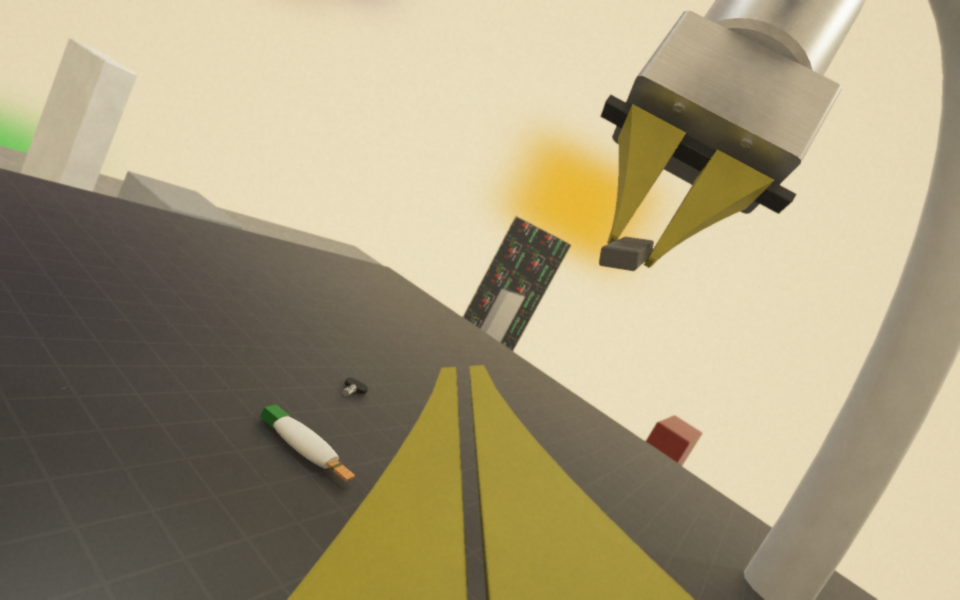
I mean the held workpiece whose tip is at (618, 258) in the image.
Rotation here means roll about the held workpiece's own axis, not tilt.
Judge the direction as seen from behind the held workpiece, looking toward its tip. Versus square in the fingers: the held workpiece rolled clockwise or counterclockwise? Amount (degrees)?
23° clockwise
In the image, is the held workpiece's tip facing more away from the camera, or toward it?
toward
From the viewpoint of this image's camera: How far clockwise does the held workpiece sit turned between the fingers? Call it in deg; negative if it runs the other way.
-23
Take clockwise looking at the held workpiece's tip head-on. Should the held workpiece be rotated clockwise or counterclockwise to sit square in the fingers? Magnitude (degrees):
23° clockwise
